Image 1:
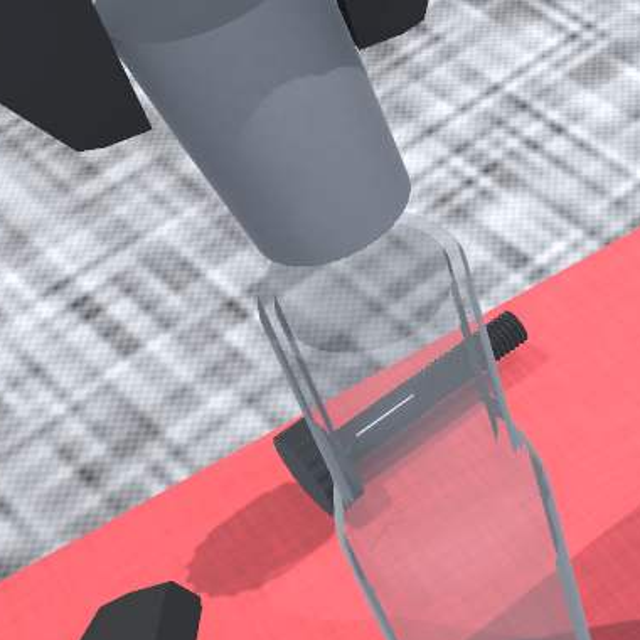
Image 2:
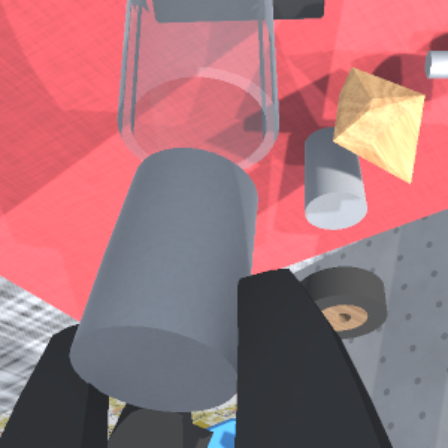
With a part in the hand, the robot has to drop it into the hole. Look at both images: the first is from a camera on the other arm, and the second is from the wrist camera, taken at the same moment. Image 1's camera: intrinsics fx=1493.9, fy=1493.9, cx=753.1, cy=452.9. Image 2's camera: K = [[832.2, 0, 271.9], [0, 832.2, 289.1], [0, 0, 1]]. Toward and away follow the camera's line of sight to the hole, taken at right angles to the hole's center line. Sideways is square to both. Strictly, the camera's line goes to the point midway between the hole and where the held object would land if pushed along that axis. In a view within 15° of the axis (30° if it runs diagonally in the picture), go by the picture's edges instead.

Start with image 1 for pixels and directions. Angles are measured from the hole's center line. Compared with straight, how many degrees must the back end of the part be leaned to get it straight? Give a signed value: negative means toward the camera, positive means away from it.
-6°
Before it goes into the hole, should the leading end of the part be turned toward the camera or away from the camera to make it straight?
away
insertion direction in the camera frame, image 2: [-0.04, -0.85, 0.52]
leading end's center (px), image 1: [331, 207]
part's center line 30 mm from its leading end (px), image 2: [155, 367]
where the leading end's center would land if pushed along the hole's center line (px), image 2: [196, 127]
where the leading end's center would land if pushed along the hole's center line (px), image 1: [360, 285]
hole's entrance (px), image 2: [199, 127]
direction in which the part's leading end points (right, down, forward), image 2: [0.12, -0.81, 0.57]
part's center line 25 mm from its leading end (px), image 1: [227, 22]
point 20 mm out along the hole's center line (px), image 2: [197, 231]
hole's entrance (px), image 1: [363, 284]
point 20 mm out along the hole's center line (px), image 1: [317, 159]
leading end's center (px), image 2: [195, 192]
